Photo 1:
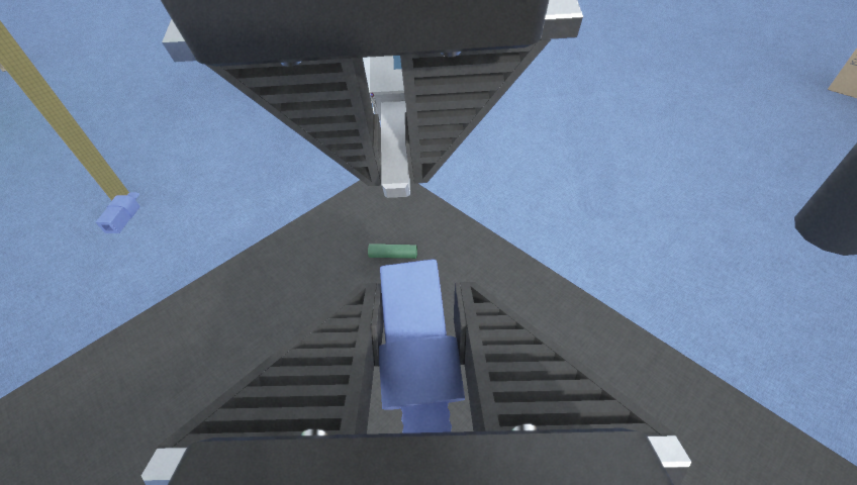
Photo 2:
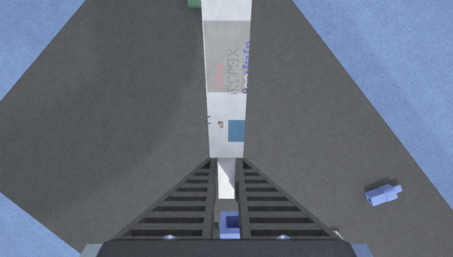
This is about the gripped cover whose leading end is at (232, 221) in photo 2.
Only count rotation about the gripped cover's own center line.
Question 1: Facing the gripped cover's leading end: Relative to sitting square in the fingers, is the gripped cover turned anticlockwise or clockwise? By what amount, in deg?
Clockwise, 5 degrees
